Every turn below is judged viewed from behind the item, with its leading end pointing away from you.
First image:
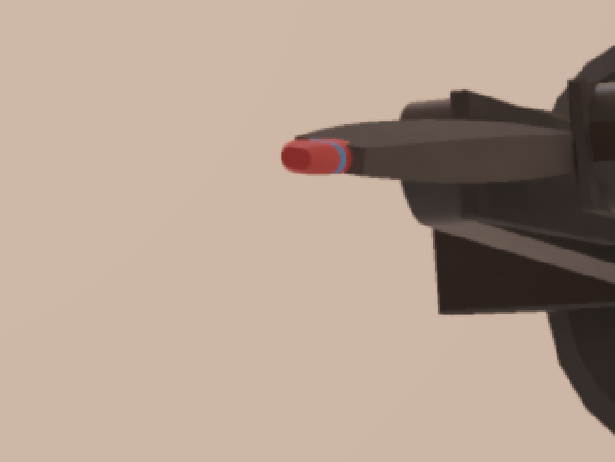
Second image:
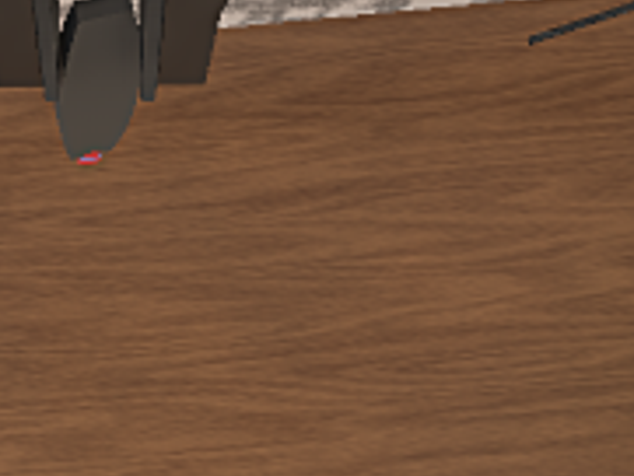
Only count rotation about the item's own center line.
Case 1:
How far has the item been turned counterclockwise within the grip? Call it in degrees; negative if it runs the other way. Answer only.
13
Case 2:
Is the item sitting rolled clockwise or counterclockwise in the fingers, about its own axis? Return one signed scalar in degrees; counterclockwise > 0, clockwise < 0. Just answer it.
13
